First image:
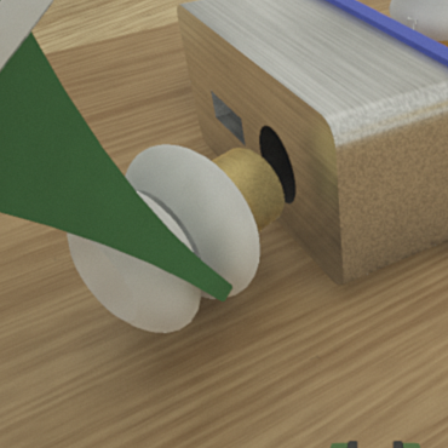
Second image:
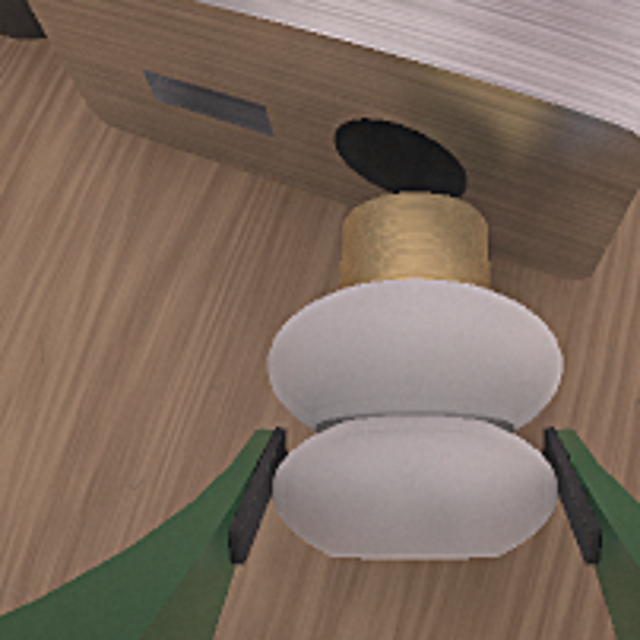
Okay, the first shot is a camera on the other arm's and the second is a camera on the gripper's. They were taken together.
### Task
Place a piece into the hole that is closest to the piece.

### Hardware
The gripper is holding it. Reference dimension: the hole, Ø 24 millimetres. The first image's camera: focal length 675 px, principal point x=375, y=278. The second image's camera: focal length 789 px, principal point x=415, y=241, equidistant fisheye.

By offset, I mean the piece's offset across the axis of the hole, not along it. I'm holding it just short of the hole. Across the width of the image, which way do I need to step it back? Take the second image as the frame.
To the left.
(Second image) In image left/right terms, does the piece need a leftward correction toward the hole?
Yes
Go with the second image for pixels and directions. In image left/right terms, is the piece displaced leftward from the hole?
No
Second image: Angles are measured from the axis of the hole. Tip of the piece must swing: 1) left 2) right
2
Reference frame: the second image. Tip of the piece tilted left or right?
Left
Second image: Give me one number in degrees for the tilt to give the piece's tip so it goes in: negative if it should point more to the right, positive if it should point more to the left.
-20°
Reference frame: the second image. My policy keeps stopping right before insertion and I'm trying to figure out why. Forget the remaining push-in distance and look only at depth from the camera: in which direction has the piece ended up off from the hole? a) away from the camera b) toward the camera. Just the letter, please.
b
